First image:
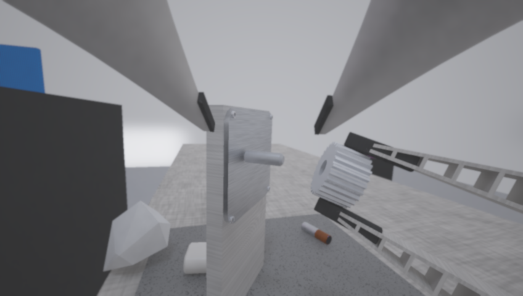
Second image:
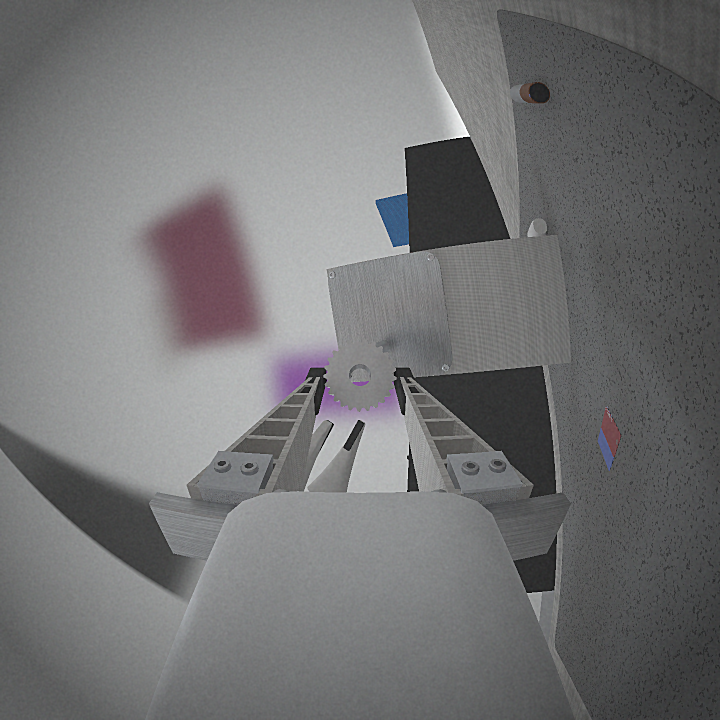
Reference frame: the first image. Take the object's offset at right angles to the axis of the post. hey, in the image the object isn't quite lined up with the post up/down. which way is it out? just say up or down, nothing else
down
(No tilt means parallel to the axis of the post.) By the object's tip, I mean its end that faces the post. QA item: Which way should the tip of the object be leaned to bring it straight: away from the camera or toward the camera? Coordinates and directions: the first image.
The tip should be leaned 20° away from the camera.
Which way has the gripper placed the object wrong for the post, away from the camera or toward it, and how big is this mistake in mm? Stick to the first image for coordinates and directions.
Toward the camera, 10 mm.
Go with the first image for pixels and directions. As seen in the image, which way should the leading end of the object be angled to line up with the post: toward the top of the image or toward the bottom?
bottom
